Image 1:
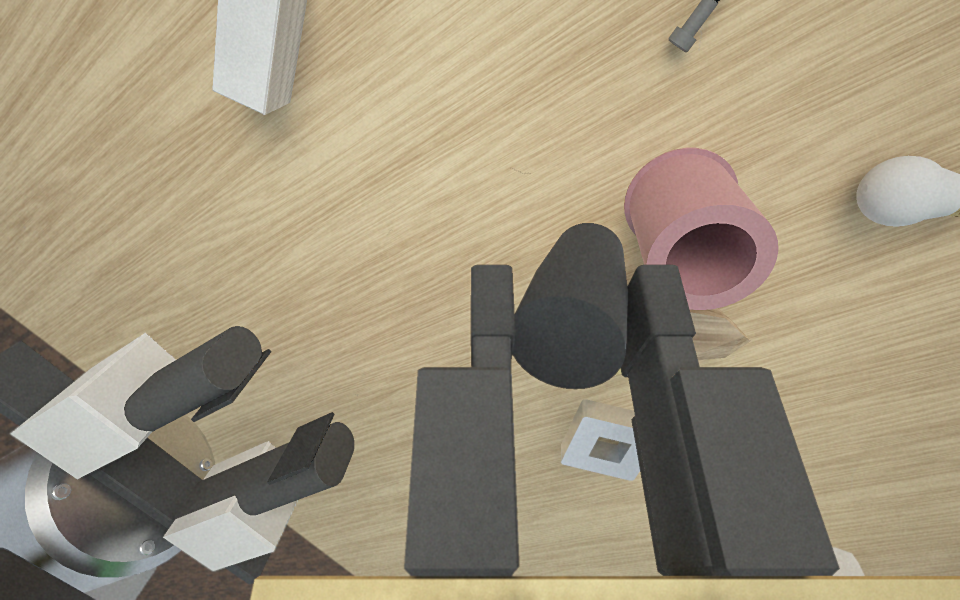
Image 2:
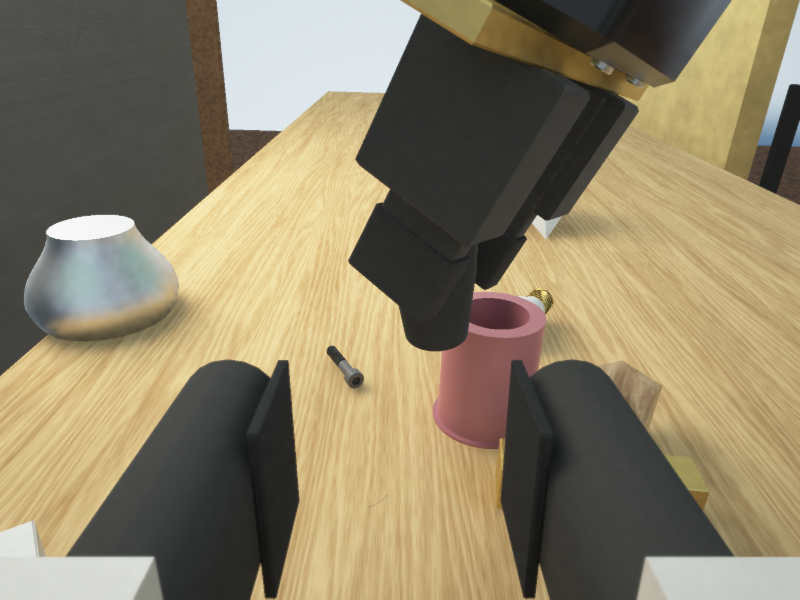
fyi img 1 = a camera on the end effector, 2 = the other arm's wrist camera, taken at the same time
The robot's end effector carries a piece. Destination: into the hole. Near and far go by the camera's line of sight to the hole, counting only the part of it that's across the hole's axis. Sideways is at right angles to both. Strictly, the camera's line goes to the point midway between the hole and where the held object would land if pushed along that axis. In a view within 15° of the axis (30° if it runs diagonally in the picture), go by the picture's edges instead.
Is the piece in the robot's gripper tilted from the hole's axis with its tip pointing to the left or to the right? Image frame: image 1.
Right
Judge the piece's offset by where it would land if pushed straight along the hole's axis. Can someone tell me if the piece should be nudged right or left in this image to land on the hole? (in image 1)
It should be nudged right.
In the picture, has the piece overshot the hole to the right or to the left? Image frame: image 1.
It has overshot to the left.
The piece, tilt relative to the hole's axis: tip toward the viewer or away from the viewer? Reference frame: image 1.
Away
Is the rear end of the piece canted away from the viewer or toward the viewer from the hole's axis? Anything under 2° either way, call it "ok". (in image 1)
Toward
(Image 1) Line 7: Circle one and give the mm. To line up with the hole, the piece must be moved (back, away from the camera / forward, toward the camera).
Back, away from the camera, 20 mm
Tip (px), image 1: (588, 253)
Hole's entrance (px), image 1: (710, 261)
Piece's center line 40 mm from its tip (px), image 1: (567, 332)
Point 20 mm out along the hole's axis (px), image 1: (728, 297)
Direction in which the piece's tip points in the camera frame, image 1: [0.31, -0.55, 0.78]
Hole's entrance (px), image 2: (494, 312)
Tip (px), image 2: (436, 331)
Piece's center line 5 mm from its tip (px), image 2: (435, 319)
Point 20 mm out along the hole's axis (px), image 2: (500, 263)
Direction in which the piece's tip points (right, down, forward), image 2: [0.07, 0.83, 0.55]
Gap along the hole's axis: 0.8 cm
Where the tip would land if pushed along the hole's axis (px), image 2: (435, 352)
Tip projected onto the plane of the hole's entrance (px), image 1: (587, 241)
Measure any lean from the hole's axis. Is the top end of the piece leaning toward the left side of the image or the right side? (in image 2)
Left side
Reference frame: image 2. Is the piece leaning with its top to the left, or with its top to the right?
Top to the left
